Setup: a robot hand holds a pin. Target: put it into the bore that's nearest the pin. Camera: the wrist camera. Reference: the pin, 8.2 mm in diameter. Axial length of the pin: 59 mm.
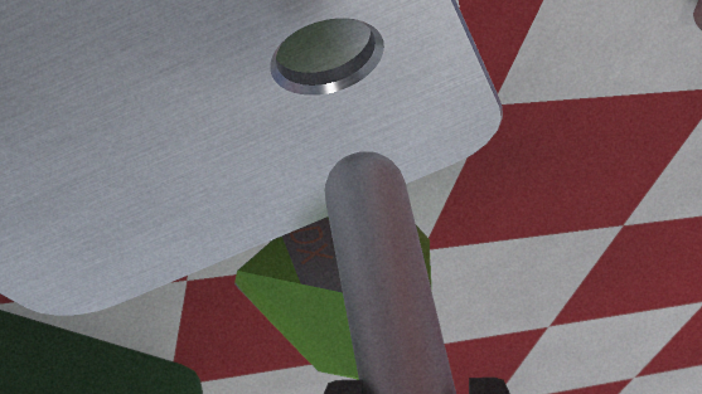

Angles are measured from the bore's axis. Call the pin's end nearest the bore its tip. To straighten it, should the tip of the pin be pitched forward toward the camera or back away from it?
The tip should be pitched forward toward the camera.
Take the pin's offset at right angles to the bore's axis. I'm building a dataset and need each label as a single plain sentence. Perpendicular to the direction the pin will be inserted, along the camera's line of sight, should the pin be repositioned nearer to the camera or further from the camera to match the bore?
It should be repositioned nearer to the camera.
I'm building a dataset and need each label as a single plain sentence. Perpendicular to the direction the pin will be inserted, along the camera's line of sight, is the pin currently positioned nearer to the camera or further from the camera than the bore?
It is positioned further from the camera.
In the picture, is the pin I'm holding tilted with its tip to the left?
No
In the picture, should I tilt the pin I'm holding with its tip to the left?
Yes
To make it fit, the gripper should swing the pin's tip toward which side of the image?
Left
